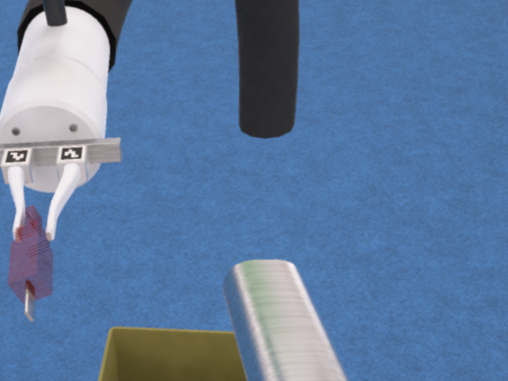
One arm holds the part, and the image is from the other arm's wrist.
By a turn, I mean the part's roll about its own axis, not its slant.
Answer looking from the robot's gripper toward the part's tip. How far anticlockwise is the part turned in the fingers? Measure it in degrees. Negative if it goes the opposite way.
-20
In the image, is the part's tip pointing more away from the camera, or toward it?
toward
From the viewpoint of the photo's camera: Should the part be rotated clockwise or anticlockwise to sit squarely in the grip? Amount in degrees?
clockwise, 20°
